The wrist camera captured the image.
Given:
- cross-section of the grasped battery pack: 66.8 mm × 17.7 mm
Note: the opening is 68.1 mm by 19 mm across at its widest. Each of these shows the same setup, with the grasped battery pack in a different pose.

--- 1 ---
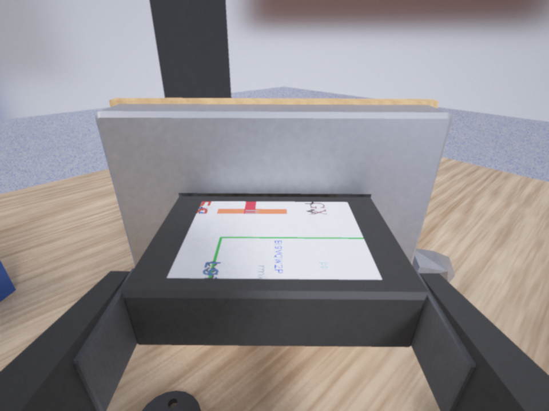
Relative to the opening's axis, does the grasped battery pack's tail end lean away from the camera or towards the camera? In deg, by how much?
0 degrees
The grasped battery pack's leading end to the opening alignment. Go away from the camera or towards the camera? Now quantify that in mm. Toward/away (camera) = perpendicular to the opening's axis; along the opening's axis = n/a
0 mm
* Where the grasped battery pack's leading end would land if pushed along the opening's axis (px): (274, 216)

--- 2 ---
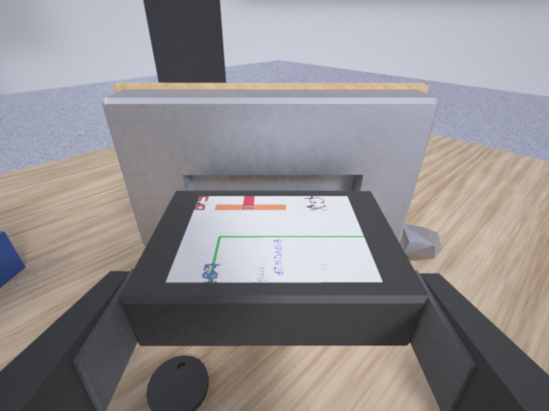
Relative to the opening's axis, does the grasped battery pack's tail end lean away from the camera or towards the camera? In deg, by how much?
0 degrees
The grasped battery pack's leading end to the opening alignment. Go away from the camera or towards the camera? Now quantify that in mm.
Away, 1 mm
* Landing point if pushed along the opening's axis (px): (273, 195)
